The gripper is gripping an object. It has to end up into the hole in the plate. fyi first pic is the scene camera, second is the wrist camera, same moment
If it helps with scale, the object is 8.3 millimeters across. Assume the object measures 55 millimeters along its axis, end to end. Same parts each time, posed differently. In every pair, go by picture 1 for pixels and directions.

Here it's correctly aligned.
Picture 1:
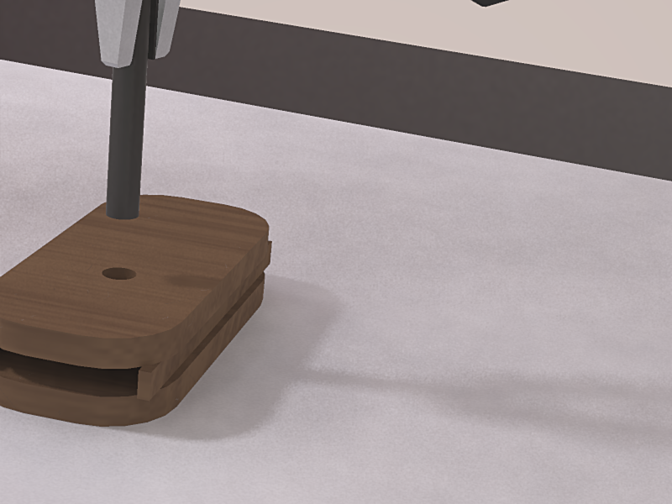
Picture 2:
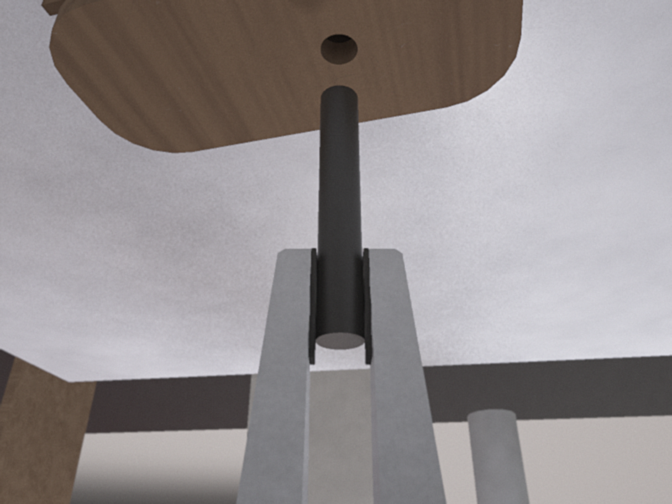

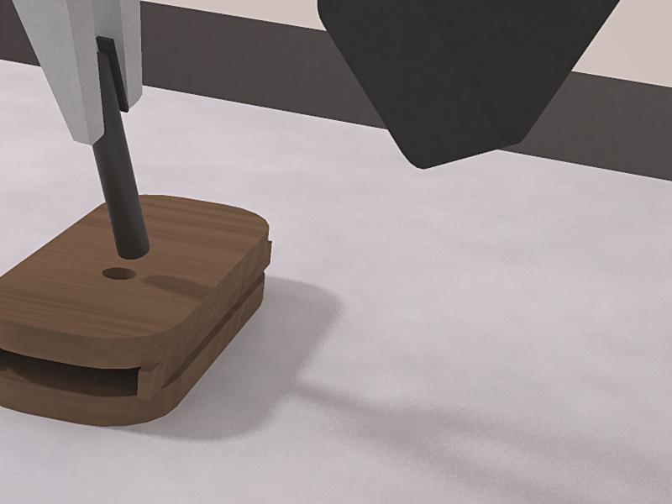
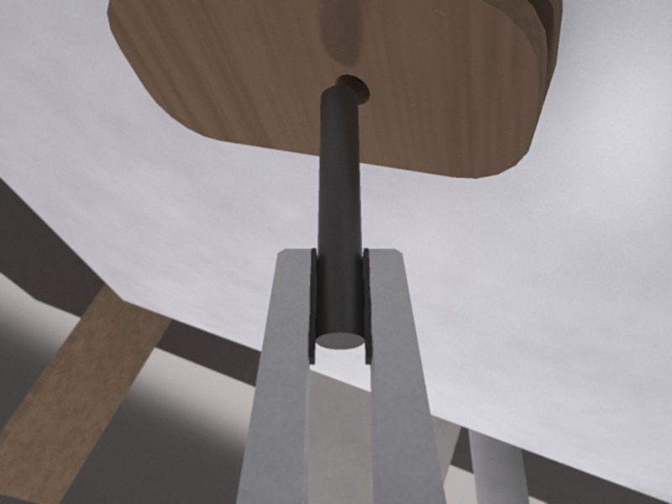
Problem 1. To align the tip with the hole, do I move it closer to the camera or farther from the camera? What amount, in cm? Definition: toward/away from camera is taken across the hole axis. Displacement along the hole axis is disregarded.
farther, 0.2 cm
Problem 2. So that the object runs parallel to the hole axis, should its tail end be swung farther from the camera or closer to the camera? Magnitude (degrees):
farther, 19°

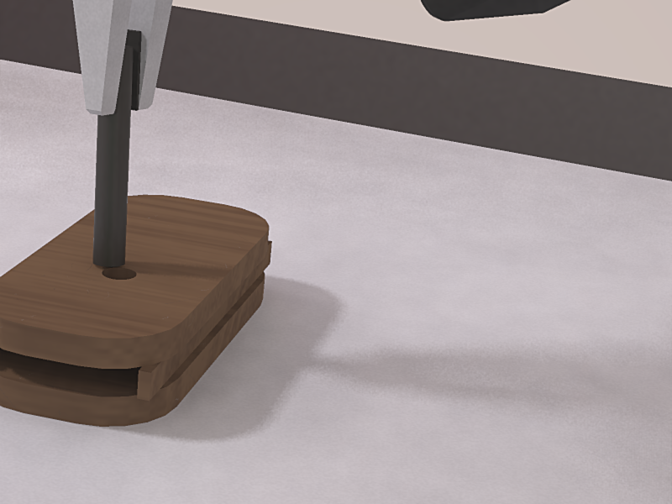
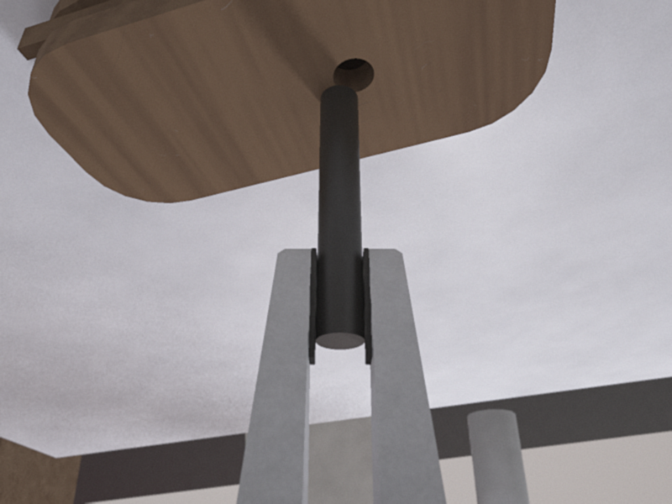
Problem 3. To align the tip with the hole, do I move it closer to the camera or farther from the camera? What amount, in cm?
closer, 0.6 cm
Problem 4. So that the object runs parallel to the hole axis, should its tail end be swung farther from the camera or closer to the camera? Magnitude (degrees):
closer, 6°

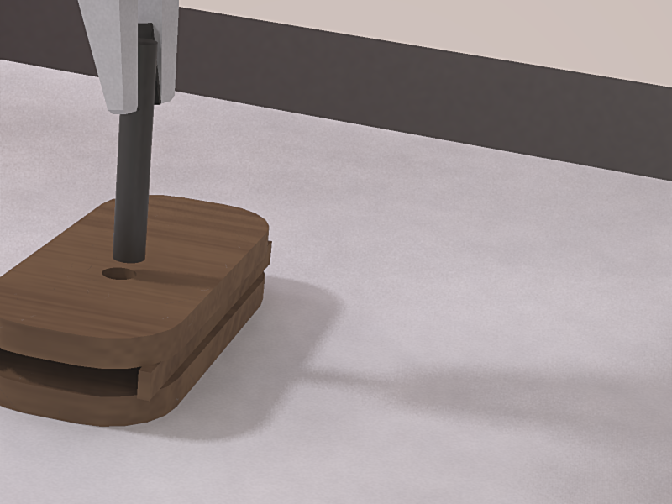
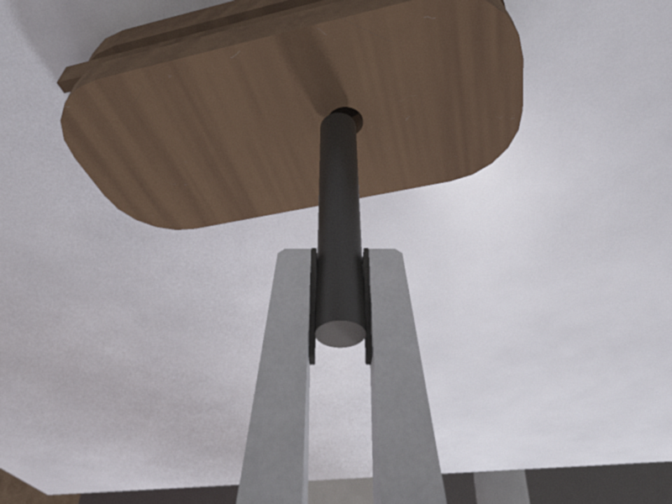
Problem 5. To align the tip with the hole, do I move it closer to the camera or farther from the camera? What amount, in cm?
0.0 cm
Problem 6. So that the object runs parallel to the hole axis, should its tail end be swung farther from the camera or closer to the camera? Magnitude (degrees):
0°

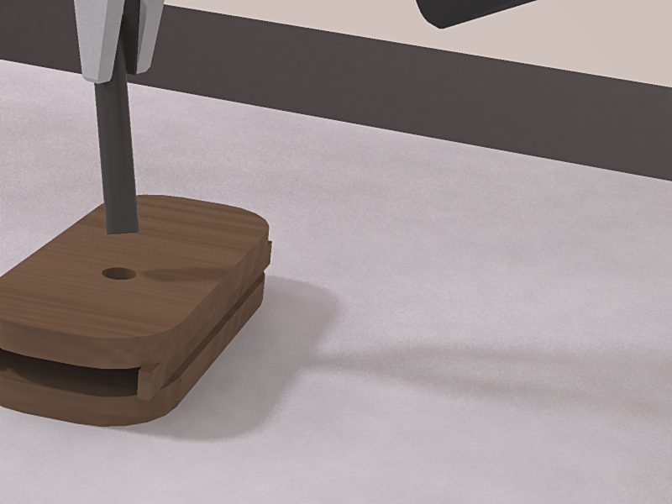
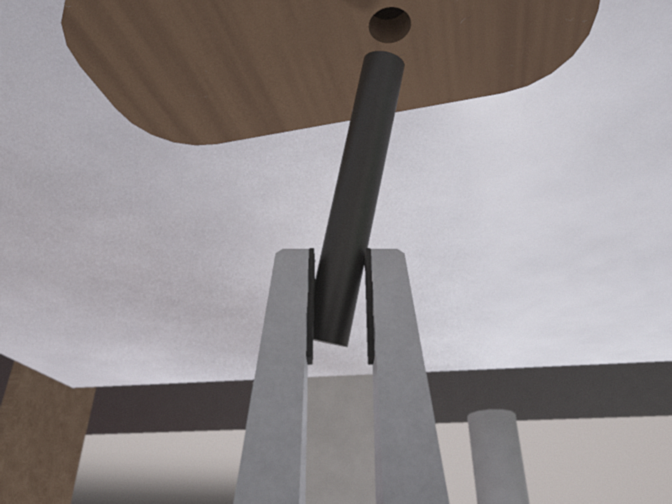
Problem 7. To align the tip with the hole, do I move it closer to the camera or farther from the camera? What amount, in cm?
closer, 0.2 cm
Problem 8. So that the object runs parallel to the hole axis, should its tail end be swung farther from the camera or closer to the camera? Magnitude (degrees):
closer, 20°

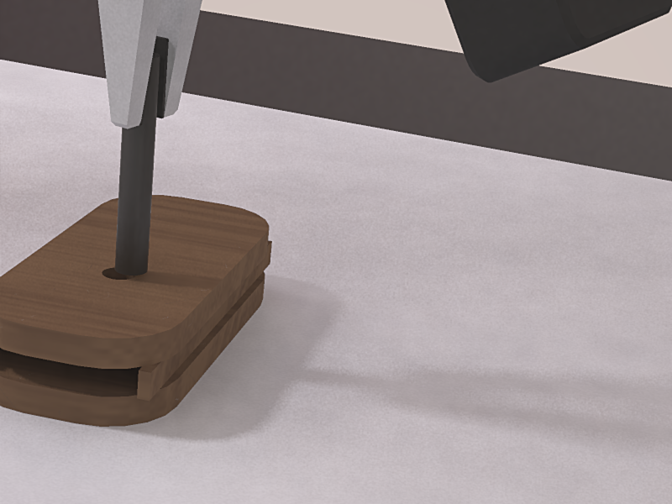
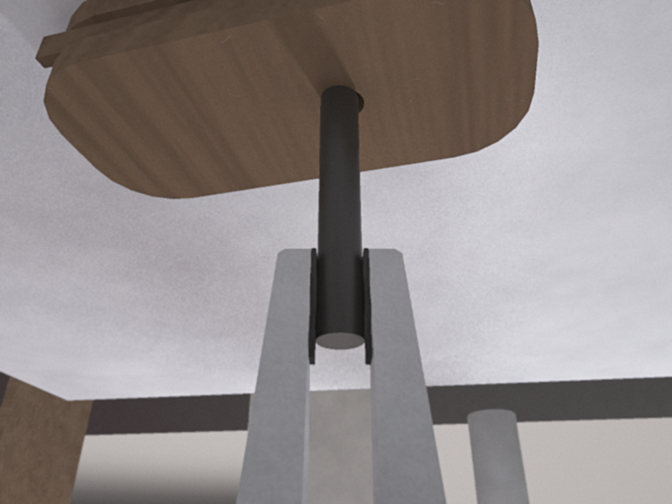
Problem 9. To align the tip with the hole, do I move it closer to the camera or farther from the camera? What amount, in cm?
0.0 cm
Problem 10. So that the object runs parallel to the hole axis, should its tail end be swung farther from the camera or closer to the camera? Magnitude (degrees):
0°
